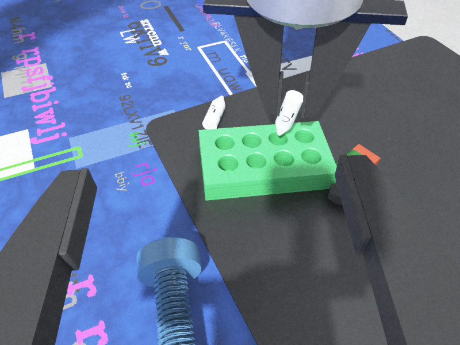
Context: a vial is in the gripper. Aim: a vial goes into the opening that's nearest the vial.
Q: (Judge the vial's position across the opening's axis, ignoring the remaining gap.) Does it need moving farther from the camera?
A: Yes.
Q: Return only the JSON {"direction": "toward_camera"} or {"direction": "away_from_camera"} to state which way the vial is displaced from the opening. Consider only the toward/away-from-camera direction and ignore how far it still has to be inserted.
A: {"direction": "toward_camera"}
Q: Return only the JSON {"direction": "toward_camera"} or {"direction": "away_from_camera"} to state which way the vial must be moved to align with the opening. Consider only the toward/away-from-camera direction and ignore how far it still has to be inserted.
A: {"direction": "away_from_camera"}
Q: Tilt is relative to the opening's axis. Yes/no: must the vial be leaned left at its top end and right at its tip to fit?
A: yes
